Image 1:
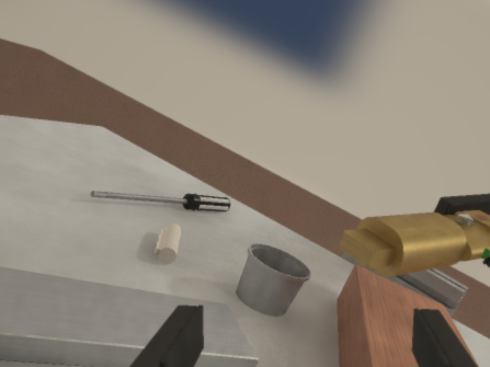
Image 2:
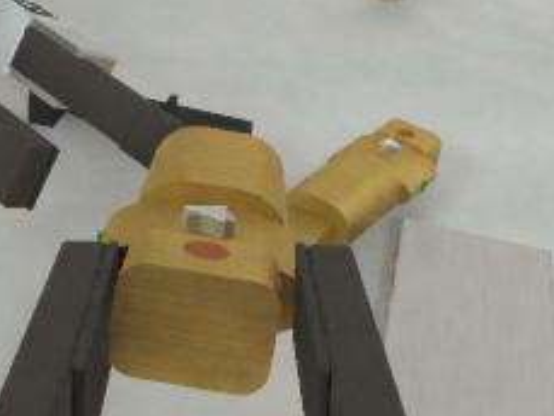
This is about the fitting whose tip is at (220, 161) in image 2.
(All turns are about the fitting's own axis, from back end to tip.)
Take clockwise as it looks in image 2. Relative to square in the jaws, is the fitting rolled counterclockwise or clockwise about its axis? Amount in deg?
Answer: clockwise, 8 deg
